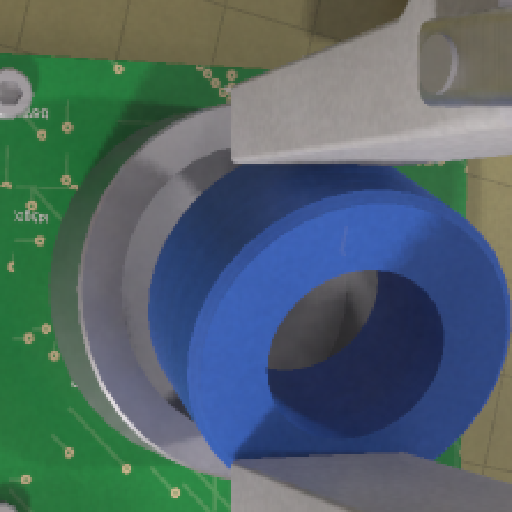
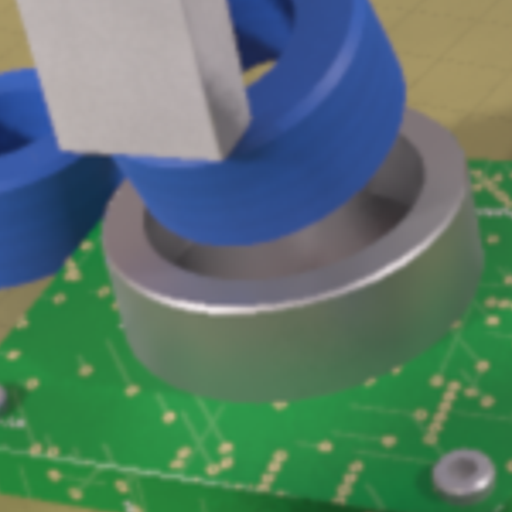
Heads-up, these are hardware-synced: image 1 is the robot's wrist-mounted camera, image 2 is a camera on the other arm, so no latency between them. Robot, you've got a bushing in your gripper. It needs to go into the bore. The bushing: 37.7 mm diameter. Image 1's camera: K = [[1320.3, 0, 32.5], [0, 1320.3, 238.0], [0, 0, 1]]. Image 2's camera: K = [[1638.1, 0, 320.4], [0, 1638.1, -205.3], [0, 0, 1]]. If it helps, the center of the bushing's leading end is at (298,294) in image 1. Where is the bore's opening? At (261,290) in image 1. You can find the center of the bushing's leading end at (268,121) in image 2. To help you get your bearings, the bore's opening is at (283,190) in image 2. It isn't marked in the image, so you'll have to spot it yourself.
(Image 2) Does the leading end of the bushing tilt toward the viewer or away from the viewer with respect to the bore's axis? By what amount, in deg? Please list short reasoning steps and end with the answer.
If it were straight, the bushing would be seen about 61° from end-on
It's seen about 45° from end-on
Its rear end leans 61 - 45 = 16° toward the viewer, so its leading end points away from the viewer
So: Away, 16°
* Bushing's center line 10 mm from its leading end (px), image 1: (330,328)
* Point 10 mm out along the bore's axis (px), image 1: (296,294)
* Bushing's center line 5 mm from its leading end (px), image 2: (254,97)
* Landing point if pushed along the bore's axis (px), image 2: (283,190)
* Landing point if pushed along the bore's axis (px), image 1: (261,290)

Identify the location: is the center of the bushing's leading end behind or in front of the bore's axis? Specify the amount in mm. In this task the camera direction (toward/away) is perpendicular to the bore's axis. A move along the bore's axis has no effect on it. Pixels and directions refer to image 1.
0.0 mm
